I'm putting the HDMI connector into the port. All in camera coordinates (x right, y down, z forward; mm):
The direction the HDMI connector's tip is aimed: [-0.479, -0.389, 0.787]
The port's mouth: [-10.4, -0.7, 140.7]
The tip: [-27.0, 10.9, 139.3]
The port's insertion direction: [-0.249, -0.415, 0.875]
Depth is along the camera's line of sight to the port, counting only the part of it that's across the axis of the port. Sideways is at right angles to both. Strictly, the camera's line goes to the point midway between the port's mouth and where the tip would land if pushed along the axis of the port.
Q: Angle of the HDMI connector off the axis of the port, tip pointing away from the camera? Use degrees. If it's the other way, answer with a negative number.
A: -4
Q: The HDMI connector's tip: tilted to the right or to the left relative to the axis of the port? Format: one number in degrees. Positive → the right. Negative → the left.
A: -14
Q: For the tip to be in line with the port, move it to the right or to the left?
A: Right
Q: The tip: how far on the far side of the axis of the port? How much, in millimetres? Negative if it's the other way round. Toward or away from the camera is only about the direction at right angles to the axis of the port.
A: 6.2
